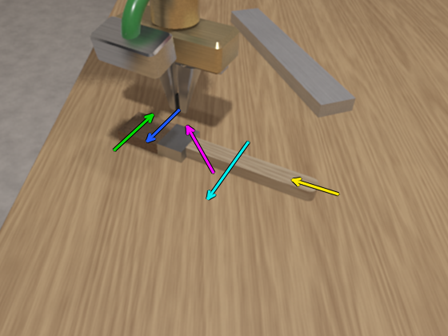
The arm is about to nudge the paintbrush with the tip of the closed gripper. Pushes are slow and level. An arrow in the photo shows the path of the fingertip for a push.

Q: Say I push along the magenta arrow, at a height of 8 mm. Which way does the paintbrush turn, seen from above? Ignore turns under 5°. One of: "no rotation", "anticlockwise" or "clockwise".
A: no rotation
